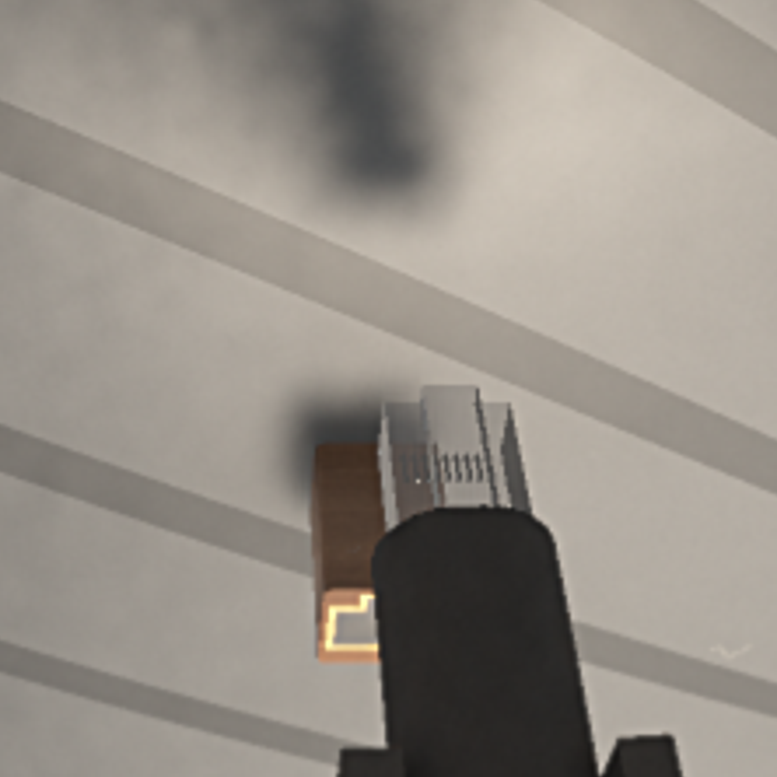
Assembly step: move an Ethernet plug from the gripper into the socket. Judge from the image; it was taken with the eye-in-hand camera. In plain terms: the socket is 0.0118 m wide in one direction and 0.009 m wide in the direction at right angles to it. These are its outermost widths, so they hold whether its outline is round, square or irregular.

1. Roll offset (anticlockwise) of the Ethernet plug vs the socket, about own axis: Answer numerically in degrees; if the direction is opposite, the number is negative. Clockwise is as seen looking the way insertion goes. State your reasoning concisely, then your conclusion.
Across its leading end, its midline runs from (381, 425) to (504, 424)
Matched to the socket, that would run from (381, 425) to (504, 424)
So it's rolled about 0°
Answer: 0
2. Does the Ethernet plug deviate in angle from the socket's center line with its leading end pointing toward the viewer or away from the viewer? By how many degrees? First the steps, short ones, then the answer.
If it were straight, the Ethernet plug would be seen about 47° from end-on
It's seen about 47° from end-on
Its rear end leans 47 - 47 = 0°
Answer: 0°
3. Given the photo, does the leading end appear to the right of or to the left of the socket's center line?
right
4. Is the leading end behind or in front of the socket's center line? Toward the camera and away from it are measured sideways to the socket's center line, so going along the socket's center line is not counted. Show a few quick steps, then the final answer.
Leading end at (443, 425), socket at (386, 627)
Gap along the axis ≈ 1.9 mm
Pushed straight in, it lands at (441, 410)
Its miss has a component of 207.1 px toward the viewer
Scale that way ≈ 6.1 px/mm
Offset = 207.1 / 6.1 = 34.0 mm
Answer: in front
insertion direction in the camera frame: [0.00, -0.66, 0.76]
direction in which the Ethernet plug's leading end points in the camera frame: [0.00, -0.66, 0.76]
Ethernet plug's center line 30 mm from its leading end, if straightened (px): (483, 701)
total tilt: 0°
